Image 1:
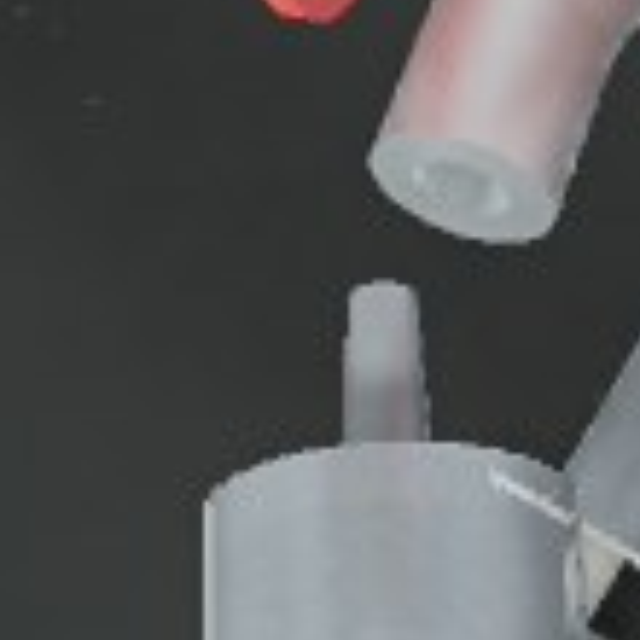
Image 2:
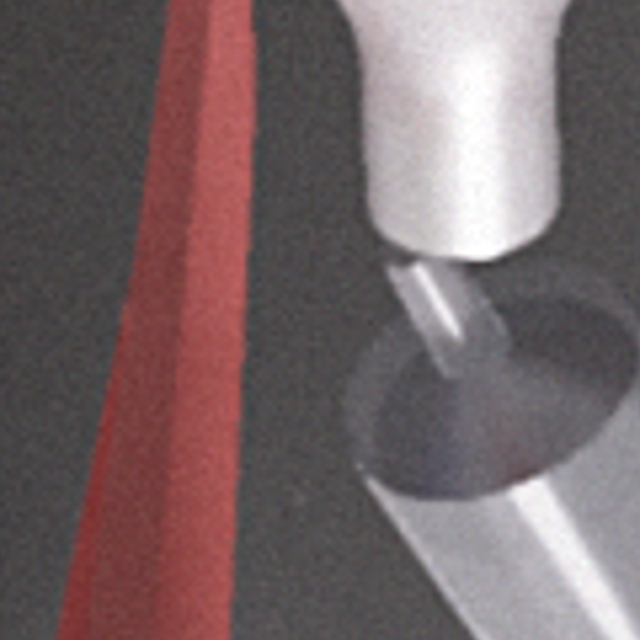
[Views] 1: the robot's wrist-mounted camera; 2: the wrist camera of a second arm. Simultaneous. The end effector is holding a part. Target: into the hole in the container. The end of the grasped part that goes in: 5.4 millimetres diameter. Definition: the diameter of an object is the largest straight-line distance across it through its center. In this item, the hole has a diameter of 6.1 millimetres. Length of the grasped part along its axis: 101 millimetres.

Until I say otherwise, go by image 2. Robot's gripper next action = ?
Swing the part's rear end 21° left and 5° to the near side, pivoting on its tip. Move the part 4 mm right and 4 mm to the near side. Then guide it straight in.
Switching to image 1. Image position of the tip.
[382, 297]
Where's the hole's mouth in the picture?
[461, 188]
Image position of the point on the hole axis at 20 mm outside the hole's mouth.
[355, 464]
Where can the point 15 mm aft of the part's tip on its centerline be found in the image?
[391, 518]
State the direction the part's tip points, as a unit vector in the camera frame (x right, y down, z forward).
[-0.04, -0.93, 0.37]
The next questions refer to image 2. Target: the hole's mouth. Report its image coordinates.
[463, 200]
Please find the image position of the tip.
[410, 245]
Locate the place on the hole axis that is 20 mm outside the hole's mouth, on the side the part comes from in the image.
[471, 422]
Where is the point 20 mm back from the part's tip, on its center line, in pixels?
[518, 422]
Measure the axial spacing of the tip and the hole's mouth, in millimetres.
7
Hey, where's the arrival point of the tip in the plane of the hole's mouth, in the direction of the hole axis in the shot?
[406, 167]
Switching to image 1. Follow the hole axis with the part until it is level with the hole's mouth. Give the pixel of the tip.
[416, 209]
